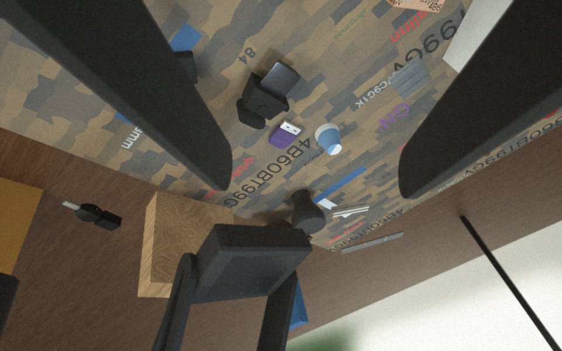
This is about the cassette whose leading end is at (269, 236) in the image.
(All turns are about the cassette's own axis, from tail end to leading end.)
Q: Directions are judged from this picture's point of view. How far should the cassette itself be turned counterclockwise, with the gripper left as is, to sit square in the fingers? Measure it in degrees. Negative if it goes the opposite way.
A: -7

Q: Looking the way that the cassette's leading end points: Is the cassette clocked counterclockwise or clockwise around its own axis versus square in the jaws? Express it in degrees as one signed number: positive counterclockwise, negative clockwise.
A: -7

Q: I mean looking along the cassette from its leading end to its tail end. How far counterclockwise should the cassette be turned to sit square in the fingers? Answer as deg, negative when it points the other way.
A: -7

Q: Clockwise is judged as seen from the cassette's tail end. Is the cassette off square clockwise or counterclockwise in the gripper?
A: clockwise
